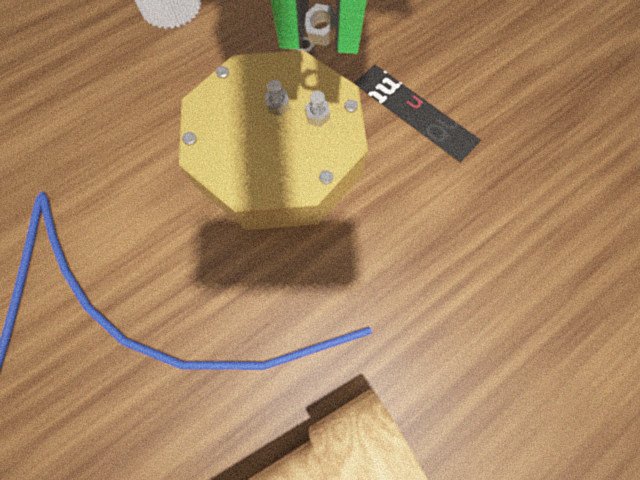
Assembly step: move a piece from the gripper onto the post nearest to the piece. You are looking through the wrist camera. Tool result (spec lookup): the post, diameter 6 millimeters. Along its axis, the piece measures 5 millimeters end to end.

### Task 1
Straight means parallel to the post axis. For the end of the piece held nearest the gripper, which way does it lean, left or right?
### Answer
left

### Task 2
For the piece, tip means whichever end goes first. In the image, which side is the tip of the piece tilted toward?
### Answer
Right

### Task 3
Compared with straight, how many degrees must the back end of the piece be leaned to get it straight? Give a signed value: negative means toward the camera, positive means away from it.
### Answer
+11°

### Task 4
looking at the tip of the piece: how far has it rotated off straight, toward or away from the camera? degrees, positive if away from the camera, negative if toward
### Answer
+11°

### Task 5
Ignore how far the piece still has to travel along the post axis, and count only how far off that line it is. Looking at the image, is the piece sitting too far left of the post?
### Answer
No

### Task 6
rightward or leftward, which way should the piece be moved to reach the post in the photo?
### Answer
leftward

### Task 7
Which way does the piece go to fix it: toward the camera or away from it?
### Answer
Toward the camera, 1.0 mm.

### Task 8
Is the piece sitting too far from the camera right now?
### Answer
Yes
